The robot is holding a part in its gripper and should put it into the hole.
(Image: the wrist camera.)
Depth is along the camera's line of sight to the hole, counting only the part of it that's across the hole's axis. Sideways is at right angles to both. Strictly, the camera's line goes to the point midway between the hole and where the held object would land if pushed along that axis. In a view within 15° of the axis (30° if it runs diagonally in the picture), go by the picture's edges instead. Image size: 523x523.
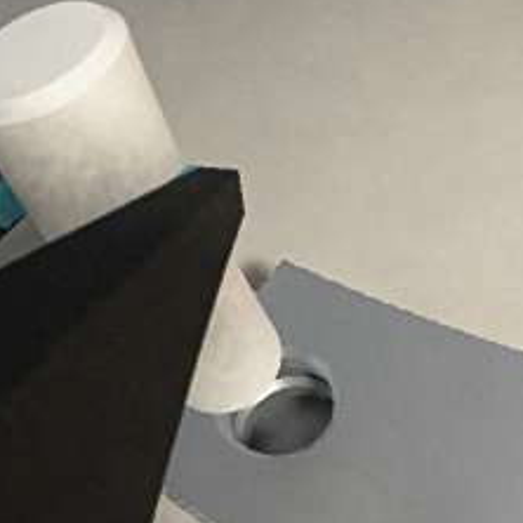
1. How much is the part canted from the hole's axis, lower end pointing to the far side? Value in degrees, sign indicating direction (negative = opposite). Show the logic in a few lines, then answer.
Lower end at (225, 362)
50 mm back along its center line: (115, 199)
If it were straight, that would be at (130, 187)
The difference has a component of 4.2 px to the near side
At about 4.2 px/mm, that's 4.2 / 4.2 = 1.0 mm
Its tail end leans asin(1.0 / 50) = 1° that way, so its lower end points to the far side
Answer: +1
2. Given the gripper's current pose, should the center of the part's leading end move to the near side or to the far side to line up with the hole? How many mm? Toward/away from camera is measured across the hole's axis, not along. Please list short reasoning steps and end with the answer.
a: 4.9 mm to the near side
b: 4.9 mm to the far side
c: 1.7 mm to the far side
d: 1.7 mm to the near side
Lower end at (225, 362), hole at (275, 400)
Gap along the axis ≈ 25.4 mm
Pushed straight in, it lands at (260, 416)
Its miss has a component of 6.5 px to the near side
Scale that way ≈ 3.72 px/mm
Offset = 6.5 / 3.72 = 1.7 mm
Answer: c
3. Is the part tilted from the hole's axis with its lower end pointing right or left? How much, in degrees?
Right, 3°
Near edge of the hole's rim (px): (304, 443)
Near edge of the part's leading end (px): (248, 400)
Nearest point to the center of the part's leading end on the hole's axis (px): (243, 344)
